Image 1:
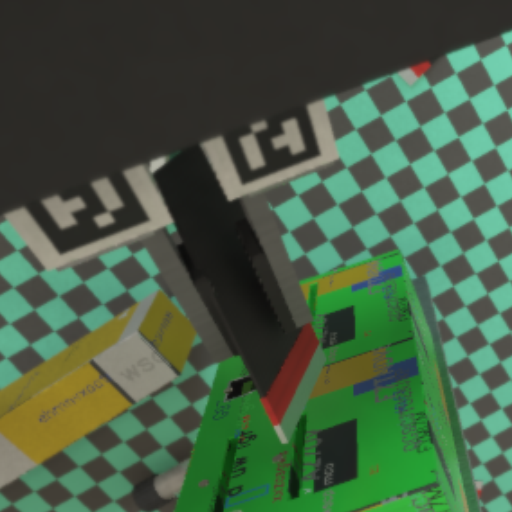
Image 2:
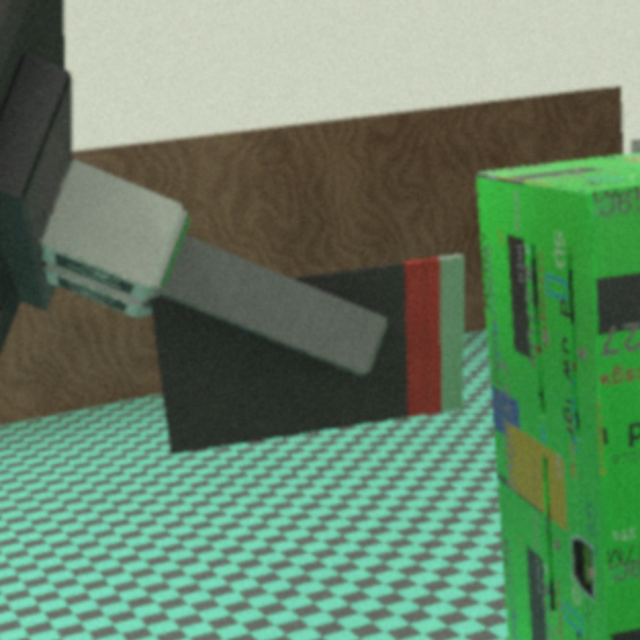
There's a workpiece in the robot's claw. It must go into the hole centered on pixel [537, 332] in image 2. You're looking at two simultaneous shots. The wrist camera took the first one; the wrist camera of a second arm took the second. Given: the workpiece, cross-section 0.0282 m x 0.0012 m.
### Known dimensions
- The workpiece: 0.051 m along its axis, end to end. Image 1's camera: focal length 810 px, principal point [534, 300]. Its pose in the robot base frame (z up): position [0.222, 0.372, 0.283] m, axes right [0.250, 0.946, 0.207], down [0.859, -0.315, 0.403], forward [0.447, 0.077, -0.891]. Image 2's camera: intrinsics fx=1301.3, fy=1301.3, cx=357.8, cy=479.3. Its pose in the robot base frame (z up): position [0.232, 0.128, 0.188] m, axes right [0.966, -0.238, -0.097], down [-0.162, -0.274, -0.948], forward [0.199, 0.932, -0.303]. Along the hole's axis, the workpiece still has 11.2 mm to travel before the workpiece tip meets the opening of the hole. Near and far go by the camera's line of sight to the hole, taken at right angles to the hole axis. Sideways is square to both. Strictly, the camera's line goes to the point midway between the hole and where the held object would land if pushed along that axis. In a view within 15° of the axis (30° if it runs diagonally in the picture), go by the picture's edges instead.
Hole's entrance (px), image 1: [298, 452]
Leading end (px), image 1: [306, 398]
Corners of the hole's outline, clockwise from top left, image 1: [296, 415], [306, 412], [299, 496], [288, 499]
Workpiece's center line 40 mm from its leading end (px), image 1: [218, 209]
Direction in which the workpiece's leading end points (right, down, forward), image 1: [0.25, 0.86, 0.45]
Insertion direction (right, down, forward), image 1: [0.25, 0.86, 0.45]
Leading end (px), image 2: [462, 334]
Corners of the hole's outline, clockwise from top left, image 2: [530, 244], [535, 245], [544, 417], [540, 415]
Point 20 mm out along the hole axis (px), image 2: [423, 349]
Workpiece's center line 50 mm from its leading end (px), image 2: [169, 377]
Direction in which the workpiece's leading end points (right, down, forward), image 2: [0.97, -0.16, 0.20]
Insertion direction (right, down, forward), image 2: [0.97, -0.16, 0.20]
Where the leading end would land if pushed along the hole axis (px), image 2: [524, 324]
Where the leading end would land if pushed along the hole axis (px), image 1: [327, 443]
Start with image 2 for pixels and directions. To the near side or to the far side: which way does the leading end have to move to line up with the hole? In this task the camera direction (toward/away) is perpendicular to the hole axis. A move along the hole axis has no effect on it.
Near side
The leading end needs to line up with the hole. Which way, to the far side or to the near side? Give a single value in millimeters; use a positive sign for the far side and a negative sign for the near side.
-5.8
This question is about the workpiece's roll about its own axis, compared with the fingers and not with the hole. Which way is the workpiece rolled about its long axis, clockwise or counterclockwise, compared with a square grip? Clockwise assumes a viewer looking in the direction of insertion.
Clockwise
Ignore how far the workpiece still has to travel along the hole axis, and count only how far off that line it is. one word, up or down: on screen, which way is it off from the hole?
up
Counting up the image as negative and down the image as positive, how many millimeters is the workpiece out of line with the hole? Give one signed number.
-1.6 mm
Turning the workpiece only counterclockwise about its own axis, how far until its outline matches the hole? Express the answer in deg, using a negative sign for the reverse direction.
+13.1
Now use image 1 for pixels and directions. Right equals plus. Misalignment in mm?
5.7 mm
